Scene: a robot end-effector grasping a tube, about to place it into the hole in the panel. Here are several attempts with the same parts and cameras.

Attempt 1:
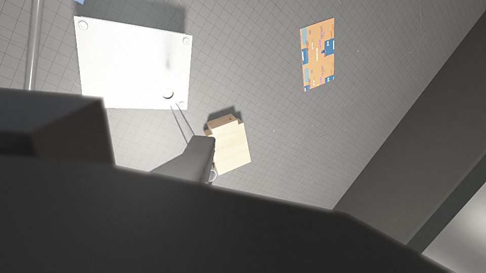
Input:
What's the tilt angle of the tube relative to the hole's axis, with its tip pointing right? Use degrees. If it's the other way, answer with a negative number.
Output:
0.0
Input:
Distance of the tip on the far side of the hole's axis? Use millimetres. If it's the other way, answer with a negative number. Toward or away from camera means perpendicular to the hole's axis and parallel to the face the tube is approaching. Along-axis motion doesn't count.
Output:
0
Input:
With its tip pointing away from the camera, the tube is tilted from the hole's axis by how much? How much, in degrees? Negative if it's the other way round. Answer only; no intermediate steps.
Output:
0.0
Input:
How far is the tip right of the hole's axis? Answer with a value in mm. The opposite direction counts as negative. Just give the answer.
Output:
0
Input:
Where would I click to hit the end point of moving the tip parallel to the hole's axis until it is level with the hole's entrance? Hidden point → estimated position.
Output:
x=167, y=93
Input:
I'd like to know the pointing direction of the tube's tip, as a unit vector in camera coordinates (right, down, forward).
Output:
[-0.40, -0.42, 0.81]

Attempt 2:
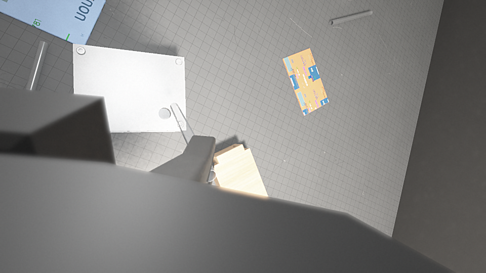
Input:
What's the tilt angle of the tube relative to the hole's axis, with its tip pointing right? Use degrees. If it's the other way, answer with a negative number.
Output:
-1.1
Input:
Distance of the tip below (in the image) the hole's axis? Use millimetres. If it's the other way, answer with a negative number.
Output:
-3
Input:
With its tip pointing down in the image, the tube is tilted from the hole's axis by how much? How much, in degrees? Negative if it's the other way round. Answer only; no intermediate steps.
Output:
-26.4
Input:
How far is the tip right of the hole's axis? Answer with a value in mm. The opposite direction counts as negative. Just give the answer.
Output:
+4
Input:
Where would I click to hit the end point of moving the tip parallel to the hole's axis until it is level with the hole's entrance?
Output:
x=169, y=110
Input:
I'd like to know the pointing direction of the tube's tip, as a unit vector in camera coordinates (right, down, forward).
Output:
[-0.40, -0.42, 0.81]

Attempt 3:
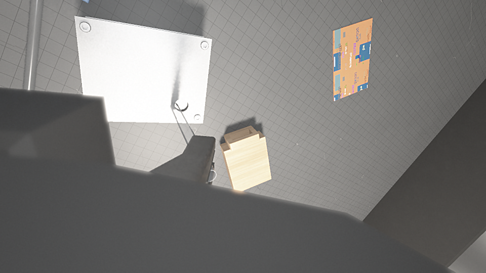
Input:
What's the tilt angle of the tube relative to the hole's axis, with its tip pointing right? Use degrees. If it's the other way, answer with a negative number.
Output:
-3.2
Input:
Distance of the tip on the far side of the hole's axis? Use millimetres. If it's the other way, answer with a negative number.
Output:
-1
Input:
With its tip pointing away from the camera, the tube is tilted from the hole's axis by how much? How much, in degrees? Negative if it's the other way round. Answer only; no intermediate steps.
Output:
-0.9
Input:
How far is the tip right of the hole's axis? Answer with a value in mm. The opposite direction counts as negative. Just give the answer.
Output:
-6
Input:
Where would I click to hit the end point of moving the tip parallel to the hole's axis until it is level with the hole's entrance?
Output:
x=174, y=106
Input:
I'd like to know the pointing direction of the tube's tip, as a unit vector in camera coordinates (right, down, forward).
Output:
[-0.40, -0.42, 0.81]

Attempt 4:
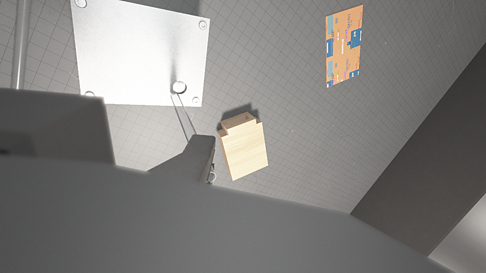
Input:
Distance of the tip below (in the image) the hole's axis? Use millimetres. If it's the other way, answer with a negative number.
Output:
+5
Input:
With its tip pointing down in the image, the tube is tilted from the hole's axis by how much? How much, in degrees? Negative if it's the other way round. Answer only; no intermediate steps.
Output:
-5.7
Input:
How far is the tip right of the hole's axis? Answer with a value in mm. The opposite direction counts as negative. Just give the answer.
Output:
-6
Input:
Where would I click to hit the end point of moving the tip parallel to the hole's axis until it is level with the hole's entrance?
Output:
x=173, y=94
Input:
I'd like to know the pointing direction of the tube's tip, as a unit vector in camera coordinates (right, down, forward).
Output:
[-0.38, -0.51, 0.77]

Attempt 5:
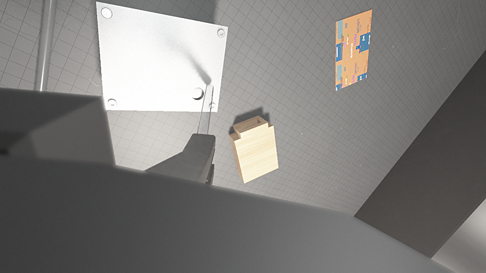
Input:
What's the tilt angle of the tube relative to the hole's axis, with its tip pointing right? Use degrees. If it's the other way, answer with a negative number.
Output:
+20.8
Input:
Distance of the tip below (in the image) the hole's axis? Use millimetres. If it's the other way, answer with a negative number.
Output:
-6
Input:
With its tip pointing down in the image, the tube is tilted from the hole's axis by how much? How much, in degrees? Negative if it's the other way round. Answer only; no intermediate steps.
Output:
-8.7
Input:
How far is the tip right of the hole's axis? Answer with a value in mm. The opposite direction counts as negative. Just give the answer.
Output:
+9
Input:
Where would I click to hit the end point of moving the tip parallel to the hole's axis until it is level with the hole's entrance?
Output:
x=207, y=85
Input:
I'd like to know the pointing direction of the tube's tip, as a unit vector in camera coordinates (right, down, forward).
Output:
[-0.04, -0.59, 0.81]

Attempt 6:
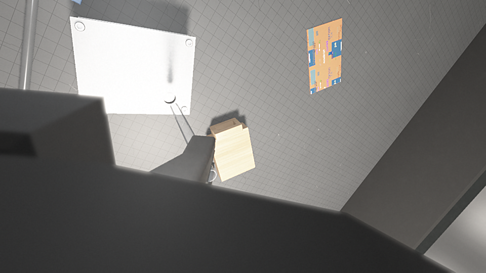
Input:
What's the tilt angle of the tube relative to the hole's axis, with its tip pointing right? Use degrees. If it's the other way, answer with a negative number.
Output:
-0.1
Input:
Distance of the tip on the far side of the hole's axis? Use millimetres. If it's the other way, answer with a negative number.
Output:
0
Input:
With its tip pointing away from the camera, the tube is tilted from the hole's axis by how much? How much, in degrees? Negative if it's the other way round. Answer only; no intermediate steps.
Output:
-0.1
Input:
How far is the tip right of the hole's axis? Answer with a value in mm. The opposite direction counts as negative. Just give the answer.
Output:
0
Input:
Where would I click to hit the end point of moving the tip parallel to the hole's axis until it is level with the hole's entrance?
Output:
x=169, y=97
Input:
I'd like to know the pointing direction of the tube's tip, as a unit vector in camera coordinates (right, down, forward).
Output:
[-0.40, -0.42, 0.81]

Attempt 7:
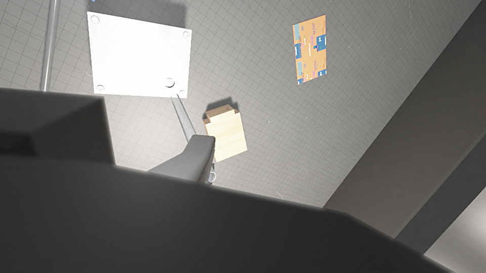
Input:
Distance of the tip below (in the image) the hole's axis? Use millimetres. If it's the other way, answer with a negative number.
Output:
-4
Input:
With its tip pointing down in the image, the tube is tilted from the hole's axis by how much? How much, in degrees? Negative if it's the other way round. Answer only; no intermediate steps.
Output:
-5.1
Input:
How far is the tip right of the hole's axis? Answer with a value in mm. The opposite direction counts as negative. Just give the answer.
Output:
-4
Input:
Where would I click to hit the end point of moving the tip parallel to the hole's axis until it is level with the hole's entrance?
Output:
x=165, y=79
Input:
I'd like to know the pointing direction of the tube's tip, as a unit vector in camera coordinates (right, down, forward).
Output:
[-0.38, -0.50, 0.78]

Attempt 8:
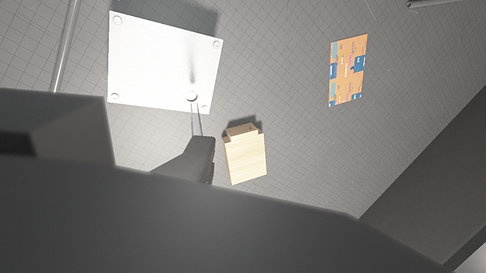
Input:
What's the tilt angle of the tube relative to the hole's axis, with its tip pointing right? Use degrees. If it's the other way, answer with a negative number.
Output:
+6.1
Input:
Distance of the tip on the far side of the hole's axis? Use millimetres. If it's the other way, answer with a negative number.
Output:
+1
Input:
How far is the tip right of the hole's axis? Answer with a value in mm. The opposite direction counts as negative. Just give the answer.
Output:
-1
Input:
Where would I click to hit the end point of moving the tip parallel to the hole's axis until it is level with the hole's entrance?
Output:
x=190, y=97
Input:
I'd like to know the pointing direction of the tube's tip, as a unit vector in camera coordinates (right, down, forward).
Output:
[-0.21, -0.44, 0.87]
